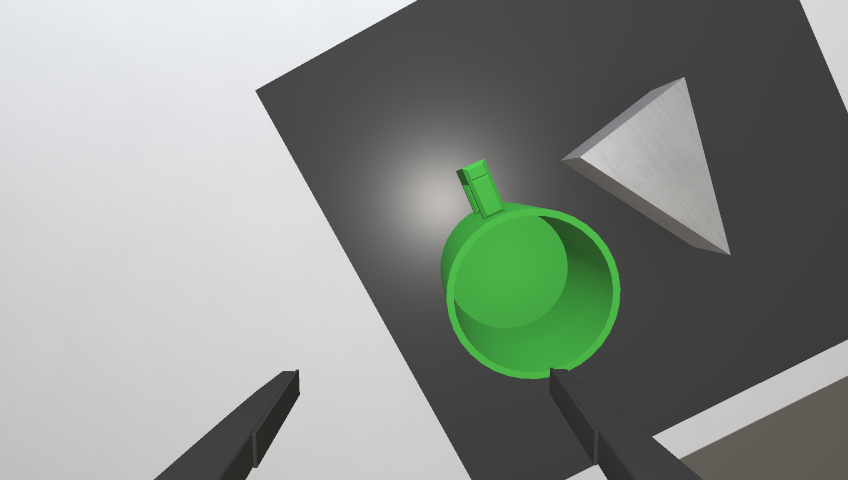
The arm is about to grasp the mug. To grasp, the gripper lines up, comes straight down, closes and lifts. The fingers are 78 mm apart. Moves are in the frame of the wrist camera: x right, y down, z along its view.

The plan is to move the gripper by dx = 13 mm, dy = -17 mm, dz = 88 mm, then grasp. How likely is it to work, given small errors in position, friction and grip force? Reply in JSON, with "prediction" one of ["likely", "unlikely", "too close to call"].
{"prediction": "too close to call"}

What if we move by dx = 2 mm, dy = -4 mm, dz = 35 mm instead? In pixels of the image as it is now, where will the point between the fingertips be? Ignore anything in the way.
[430, 343]

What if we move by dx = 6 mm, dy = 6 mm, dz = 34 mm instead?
[439, 372]
